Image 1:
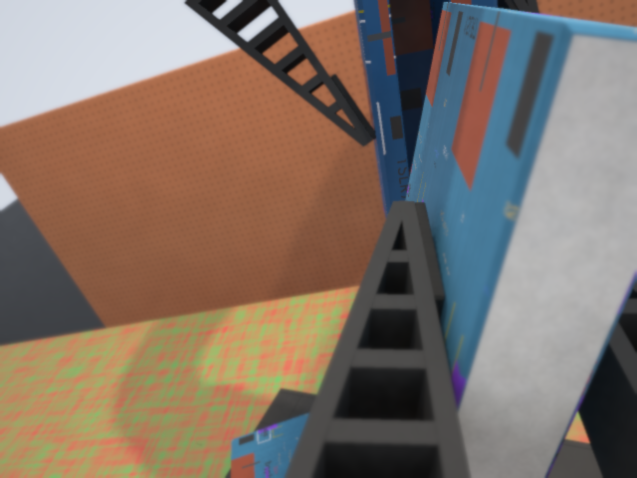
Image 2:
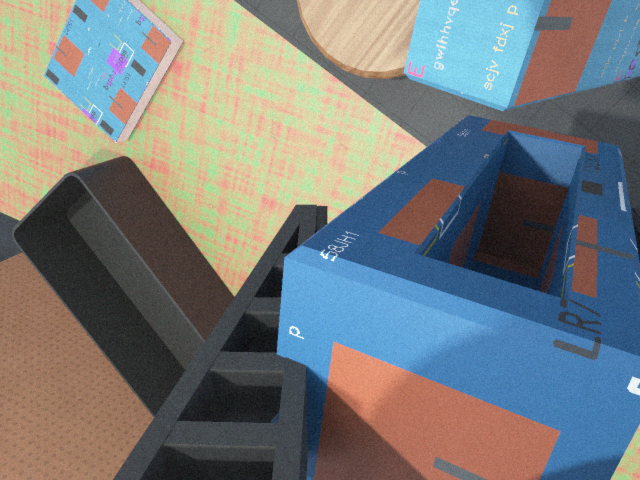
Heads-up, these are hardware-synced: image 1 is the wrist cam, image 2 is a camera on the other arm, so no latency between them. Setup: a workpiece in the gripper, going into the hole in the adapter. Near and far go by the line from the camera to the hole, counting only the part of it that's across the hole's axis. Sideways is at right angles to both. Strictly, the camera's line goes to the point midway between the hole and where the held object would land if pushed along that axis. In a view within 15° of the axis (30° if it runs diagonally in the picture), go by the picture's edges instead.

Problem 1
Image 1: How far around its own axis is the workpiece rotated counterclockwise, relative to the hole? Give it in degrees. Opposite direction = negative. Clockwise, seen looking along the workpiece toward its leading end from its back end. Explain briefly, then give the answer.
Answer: Across its leading end, its midline runs from (417, 147) to (466, 153)
Matched to the hole, that would run from (417, 153) to (466, 146)
So it's rolled about 17° clockwise
Answer: -17
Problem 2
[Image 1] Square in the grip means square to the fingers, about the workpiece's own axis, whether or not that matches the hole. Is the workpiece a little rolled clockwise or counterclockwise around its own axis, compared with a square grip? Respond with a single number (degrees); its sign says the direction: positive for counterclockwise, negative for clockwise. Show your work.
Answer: Across its leading end, its midline runs from (417, 147) to (466, 153)
Square in the fingers, that would run from (417, 149) to (466, 150)
So it's rolled about 6° clockwise
Answer: -6
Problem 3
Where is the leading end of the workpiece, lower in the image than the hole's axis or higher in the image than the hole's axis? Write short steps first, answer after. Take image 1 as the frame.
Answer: Leading end at (441, 150), hole at (428, 103)
Gap along the axis ≈ 19.5 mm
Pushed straight in, it lands at (431, 133)
Its miss has a component of 30.4 px down in the image
Scale that way ≈ 2.85 px/mm
Offset = 30.4 / 2.85 = 10.7 mm
Answer: Lower
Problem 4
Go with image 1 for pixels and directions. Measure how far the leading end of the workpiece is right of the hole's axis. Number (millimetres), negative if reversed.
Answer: 2.2
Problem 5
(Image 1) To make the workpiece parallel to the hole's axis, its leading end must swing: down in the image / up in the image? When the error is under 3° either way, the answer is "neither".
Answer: neither
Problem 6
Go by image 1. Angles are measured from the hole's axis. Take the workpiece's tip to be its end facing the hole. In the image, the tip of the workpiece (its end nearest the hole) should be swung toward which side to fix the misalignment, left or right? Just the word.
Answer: left
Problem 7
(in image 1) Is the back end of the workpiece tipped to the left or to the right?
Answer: left
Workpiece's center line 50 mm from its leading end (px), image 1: (465, 210)
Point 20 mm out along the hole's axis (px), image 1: (439, 117)
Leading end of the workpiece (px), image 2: (560, 75)
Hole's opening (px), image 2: (527, 182)
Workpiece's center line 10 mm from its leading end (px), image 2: (581, 21)
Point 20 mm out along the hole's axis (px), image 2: (558, 78)
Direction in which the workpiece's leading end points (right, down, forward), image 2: [-0.15, 0.85, 0.51]
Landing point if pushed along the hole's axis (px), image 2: (532, 168)
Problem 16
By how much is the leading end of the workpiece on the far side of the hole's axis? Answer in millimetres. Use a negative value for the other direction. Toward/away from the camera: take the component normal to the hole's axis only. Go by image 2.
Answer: 10.9
